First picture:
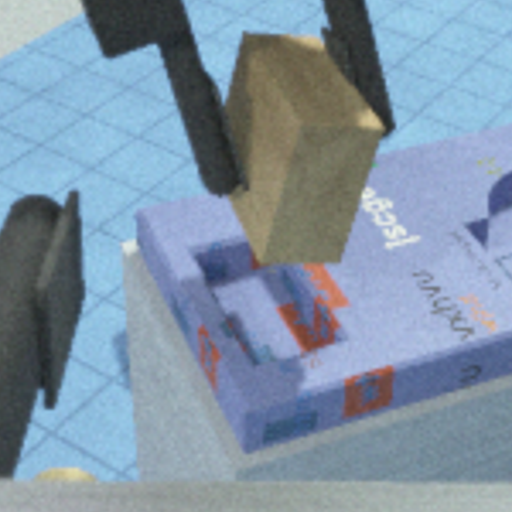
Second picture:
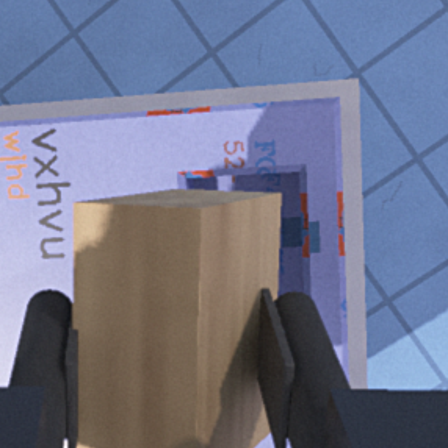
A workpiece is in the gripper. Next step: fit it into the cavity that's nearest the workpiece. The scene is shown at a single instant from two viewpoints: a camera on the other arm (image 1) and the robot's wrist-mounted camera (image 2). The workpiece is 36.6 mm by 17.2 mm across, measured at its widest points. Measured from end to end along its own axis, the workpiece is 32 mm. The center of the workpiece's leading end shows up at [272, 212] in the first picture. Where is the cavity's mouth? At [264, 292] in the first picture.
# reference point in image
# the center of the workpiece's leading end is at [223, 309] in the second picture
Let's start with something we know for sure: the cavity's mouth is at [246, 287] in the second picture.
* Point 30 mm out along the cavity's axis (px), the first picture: [265, 180]
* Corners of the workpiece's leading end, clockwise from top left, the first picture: [210, 163], [282, 165], [339, 265], [260, 265]
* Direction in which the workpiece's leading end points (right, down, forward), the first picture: [-0.23, 0.82, 0.52]
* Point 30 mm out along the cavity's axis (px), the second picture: [226, 319]
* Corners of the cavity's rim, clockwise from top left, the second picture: [184, 178], [299, 171], [307, 394], [197, 395]
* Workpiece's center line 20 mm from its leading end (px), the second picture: [172, 334]
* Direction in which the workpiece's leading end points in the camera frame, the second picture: [0.42, -0.15, 0.89]
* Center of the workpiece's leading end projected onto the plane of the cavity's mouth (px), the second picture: [237, 287]
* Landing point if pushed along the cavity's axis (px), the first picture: [270, 290]
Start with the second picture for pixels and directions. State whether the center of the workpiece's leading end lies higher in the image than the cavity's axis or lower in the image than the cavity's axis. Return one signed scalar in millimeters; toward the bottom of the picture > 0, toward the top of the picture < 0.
0.1
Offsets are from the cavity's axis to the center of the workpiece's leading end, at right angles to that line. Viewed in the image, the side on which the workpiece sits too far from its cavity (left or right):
Left
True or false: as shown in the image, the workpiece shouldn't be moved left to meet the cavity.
True
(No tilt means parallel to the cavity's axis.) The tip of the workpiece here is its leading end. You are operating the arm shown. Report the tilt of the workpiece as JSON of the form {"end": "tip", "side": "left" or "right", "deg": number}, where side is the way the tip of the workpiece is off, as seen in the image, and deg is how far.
{"end": "tip", "side": "right", "deg": 13}
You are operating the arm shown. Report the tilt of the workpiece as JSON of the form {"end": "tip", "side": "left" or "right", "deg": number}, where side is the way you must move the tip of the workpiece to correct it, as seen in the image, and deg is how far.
{"end": "tip", "side": "left", "deg": 13}
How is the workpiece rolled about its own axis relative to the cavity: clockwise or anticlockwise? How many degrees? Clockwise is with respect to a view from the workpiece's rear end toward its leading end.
4 degrees clockwise
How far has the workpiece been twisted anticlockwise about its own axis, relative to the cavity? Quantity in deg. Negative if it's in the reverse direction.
-4
